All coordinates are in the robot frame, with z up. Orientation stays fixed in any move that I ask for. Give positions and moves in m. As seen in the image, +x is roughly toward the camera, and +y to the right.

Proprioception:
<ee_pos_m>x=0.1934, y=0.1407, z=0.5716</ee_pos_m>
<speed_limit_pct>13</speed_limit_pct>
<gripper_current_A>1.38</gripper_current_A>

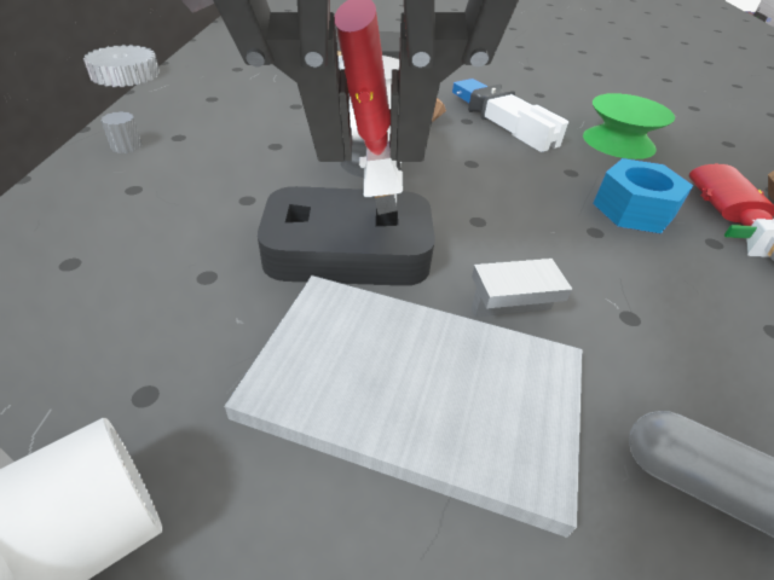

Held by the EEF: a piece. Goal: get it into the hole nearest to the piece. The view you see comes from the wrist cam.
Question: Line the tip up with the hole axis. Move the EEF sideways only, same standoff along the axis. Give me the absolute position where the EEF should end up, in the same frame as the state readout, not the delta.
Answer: x=0.1974, y=0.1406, z=0.5716
